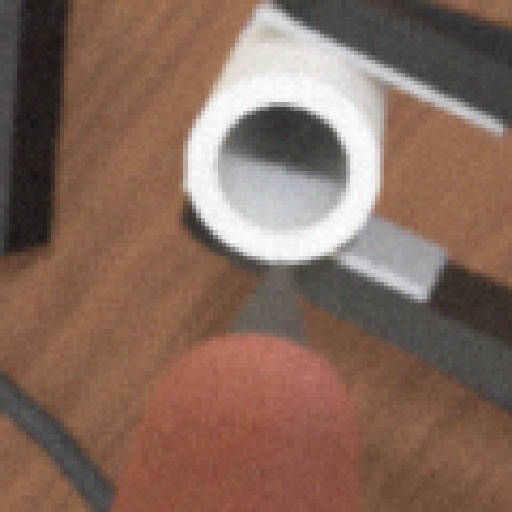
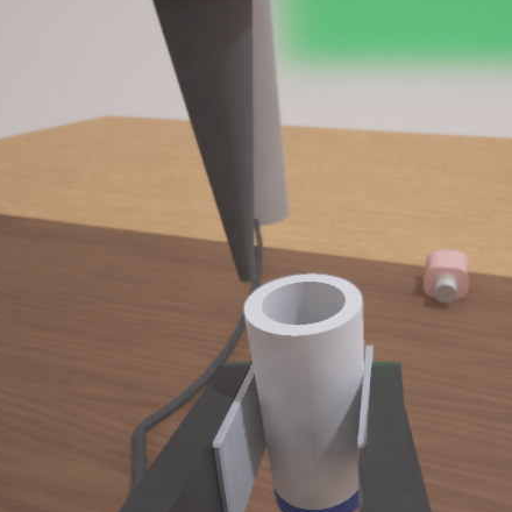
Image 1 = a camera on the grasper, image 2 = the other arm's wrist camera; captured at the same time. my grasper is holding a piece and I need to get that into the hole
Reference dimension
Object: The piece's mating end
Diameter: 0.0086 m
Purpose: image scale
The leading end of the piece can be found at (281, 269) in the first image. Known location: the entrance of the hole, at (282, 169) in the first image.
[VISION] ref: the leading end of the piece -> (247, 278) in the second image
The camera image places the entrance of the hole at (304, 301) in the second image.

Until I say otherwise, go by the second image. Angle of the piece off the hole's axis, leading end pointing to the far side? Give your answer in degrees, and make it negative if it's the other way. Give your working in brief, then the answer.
Leading end at (247, 278)
20 mm back along its center line: (218, 98)
If it were straight, that would be at (218, 97)
The difference has a component of 0.7 px to the near side
At about 1.65 px/mm, that's 0.7 / 1.65 = 0.4 mm
Its tail end leans asin(0.4 / 20) = 1° that way, so its leading end points to the far side
=> 1
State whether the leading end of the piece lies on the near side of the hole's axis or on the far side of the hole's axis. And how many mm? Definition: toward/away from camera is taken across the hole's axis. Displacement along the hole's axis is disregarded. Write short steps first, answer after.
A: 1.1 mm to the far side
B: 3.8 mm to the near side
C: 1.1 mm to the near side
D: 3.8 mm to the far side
The second image: leading end at (247, 278), hole at (304, 301)
The first image: leading end at (281, 269), hole at (282, 169)
Let g be the gap along the axis, d the offset away from the second image's camera, and s the offset to the right in the second image
s ≈ -6.3 mm
In the second image it looks 3.4 mm out along the axis: 0.86 g + 0.51 d + 0.03 s = 3.4
In the first image it looks 2.0 mm across the axis (right is positive): -0.99 d - 0.14 s = 2.0
Solving: g = 4.8 mm, d = -1.1 mm
=> C
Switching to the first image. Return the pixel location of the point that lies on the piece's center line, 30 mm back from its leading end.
(251, 433)
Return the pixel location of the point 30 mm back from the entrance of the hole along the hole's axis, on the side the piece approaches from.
(243, 303)
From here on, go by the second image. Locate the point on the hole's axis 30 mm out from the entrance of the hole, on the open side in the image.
(278, 36)
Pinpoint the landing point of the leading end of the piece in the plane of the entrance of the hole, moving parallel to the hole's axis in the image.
(252, 313)
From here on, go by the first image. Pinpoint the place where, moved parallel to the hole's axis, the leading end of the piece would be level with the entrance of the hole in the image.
(286, 249)
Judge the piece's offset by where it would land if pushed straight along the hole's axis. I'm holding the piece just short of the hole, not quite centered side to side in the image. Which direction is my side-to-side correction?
Leftward.
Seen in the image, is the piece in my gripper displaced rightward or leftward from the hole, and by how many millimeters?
Rightward, 1.9 mm
